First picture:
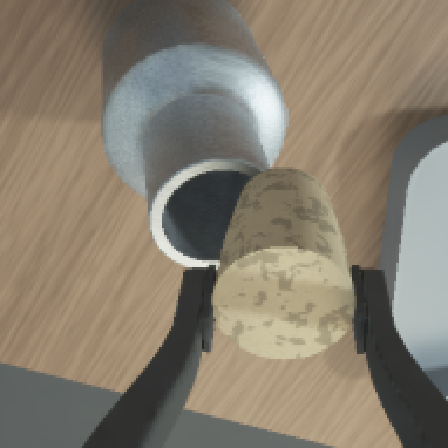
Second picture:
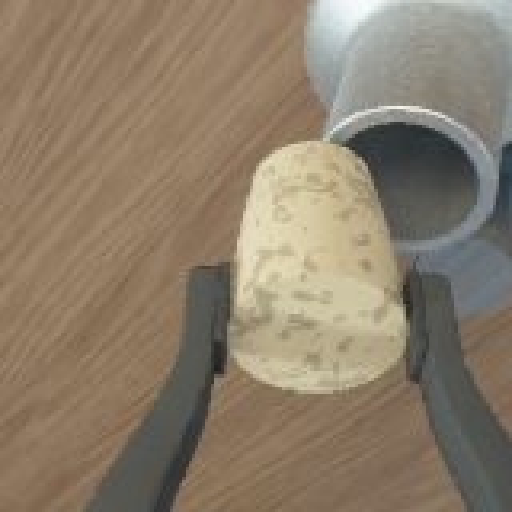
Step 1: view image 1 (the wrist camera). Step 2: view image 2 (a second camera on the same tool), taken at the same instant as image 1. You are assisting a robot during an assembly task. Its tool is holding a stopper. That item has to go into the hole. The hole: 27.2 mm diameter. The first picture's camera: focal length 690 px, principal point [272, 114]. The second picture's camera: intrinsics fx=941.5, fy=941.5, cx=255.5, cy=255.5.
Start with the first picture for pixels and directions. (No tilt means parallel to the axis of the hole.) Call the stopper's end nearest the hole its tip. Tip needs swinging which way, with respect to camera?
Toward the camera.
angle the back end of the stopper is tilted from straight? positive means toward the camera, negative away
+4°
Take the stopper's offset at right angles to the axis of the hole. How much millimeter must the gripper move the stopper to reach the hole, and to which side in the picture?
16 mm to the left
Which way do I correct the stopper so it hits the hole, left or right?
left
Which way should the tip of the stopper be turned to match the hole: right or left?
Left
